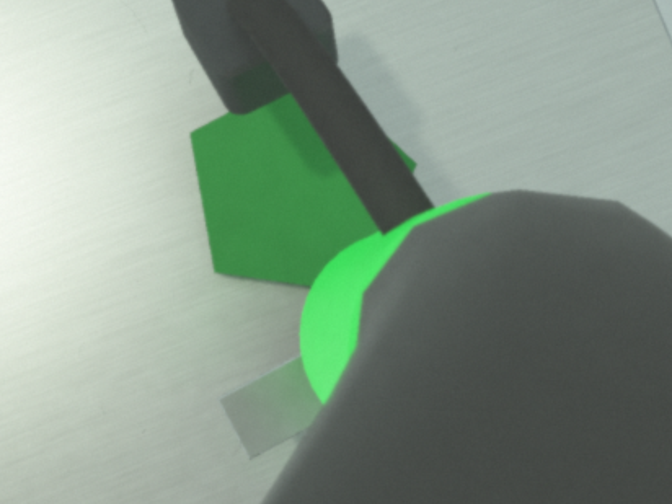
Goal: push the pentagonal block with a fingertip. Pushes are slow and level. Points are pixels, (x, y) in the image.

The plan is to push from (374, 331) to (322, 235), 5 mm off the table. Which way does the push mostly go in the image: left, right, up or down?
up

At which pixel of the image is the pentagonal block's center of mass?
(296, 186)

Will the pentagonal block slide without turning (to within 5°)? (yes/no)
yes
